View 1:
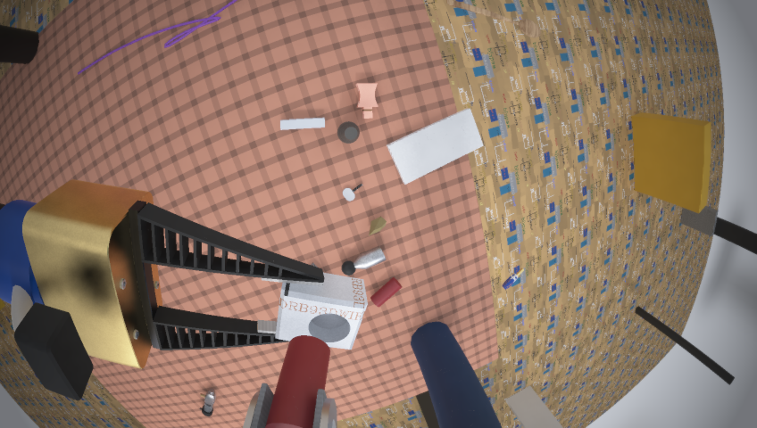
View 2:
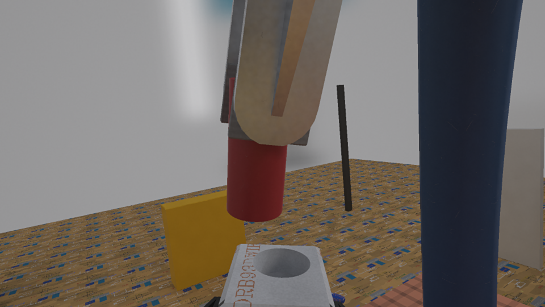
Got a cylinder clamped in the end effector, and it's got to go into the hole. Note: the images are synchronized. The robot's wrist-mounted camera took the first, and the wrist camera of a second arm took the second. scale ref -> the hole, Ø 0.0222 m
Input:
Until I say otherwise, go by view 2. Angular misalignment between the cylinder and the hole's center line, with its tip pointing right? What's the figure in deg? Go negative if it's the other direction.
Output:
-2

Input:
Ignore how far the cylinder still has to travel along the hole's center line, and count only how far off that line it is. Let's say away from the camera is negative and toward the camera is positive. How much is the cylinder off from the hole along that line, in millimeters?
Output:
+10.7 mm

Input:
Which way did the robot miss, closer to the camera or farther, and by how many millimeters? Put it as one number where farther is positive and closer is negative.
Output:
-10.7 mm

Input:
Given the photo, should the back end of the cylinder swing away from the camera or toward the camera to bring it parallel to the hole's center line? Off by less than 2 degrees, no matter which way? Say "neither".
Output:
Away

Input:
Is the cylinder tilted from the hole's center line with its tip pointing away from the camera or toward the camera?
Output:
Away

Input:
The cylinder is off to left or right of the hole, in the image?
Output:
Left

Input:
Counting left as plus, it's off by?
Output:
9.9 mm
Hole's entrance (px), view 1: (329, 328)
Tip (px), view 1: (309, 349)
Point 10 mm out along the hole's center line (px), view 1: (329, 342)
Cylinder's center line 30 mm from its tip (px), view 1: (296, 407)
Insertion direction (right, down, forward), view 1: [-0.14, -0.40, 0.91]
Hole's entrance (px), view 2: (281, 261)
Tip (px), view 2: (254, 208)
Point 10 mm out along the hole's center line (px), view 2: (281, 236)
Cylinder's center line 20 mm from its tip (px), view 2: (257, 151)
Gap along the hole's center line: 24.9 mm
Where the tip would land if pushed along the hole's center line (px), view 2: (253, 276)
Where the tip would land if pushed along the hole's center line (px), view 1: (311, 312)
